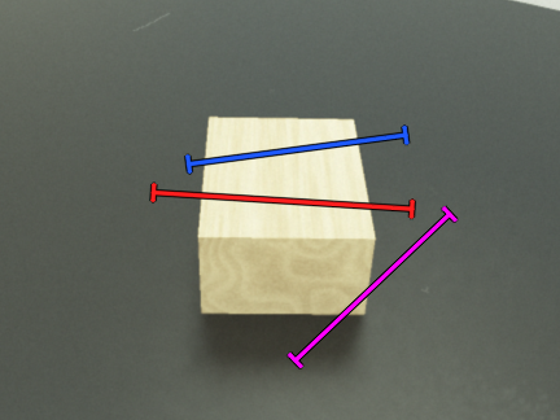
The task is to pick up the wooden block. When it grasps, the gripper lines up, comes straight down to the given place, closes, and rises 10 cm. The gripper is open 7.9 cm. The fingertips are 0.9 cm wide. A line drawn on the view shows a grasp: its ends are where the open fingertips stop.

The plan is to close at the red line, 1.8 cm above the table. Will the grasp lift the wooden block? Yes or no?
Yes
